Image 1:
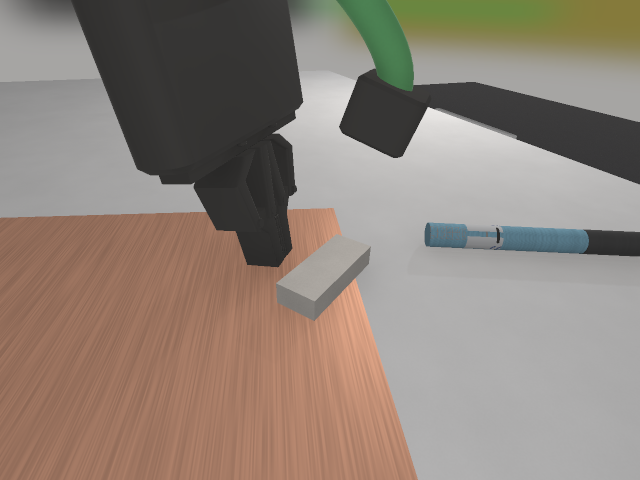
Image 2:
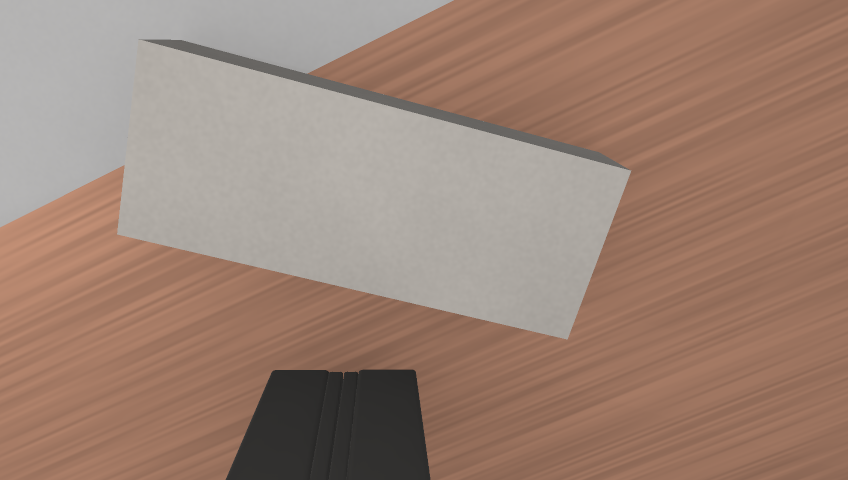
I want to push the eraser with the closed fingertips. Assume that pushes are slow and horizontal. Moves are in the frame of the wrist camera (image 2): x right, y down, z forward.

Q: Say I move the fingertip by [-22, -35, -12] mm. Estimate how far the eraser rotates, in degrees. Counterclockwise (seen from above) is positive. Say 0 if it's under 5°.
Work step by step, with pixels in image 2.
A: The push goes from [347, 421] to [173, 191].
In image 2, it goes mostly up.
The center of mass is at [375, 190].
The push's line passes left of the center of mass.
Pushing up, left of the center of mass, turns it clockwise.
Answer: -25
